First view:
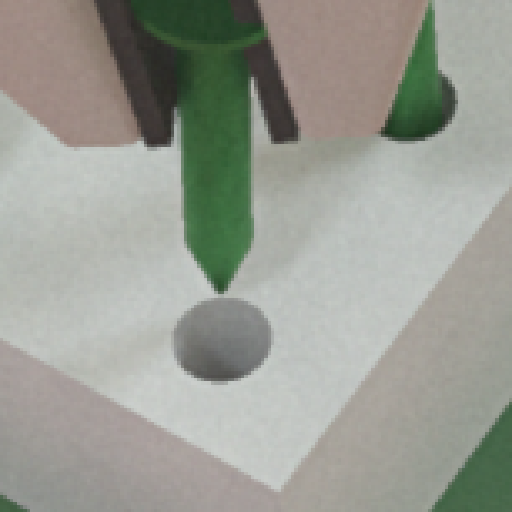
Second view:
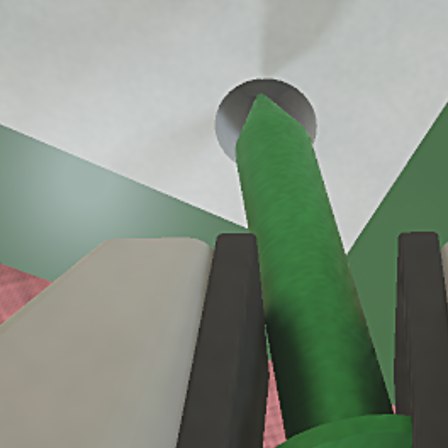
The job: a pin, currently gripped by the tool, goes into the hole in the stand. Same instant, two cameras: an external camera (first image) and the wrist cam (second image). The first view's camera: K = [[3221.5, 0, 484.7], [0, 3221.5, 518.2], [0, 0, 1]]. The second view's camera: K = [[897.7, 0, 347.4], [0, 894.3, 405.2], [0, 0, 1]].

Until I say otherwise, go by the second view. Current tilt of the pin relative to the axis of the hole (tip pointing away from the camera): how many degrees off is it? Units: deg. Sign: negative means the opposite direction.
-1
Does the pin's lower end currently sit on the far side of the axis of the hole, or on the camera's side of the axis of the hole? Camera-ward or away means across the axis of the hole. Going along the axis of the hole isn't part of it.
camera's side
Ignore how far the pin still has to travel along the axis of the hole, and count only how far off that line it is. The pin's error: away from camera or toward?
Toward the camera.
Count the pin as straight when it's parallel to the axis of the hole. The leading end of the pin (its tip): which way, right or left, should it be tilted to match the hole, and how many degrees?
Right, 5°
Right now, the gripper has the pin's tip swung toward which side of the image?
Left
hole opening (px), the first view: [222, 339]
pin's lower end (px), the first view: [220, 291]
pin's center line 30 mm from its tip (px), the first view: [213, 73]
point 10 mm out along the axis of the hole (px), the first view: [208, 271]
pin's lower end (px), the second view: [261, 98]
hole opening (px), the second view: [266, 127]
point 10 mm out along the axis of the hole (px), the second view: [268, 191]
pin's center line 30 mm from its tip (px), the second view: [322, 353]
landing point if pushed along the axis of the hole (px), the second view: [260, 87]
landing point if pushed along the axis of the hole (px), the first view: [223, 304]
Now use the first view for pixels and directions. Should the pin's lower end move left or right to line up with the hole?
left
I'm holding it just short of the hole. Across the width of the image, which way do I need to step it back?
To the left.
